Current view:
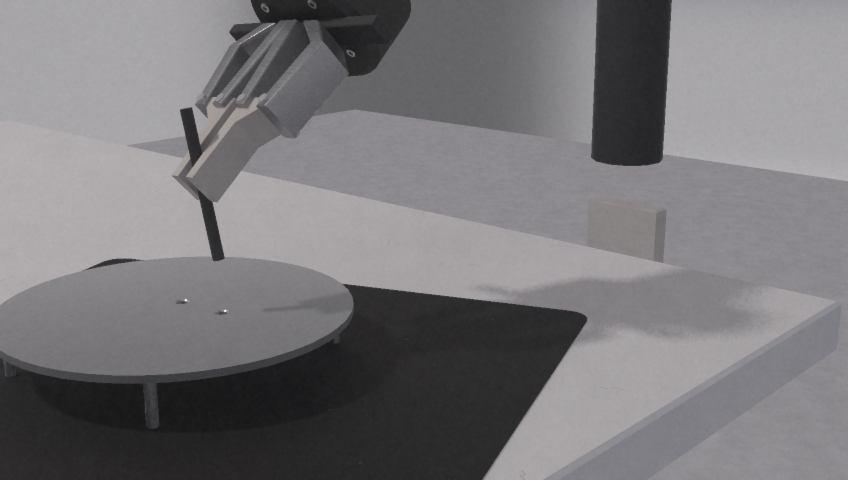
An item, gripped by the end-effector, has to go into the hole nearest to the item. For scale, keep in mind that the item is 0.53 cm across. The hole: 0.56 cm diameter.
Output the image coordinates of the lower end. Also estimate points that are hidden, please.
(218, 259)

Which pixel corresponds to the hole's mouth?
(221, 312)

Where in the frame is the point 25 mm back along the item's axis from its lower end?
(206, 203)

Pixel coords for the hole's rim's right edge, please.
(227, 311)

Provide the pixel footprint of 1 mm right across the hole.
2.3

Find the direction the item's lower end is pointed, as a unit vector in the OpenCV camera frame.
[0.16, 0.96, 0.23]

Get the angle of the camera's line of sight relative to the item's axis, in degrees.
78

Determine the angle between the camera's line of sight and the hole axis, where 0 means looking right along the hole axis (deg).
71

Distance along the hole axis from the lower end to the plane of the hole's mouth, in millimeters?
24.3 mm

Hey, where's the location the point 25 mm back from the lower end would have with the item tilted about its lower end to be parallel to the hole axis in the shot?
(215, 203)

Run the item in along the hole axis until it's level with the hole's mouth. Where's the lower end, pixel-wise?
(221, 312)

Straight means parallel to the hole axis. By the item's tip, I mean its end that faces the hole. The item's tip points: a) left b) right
b

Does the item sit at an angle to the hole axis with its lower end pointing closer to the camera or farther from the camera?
Closer

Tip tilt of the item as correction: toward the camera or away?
As correction, the tip should be tilted 4° away from the camera.
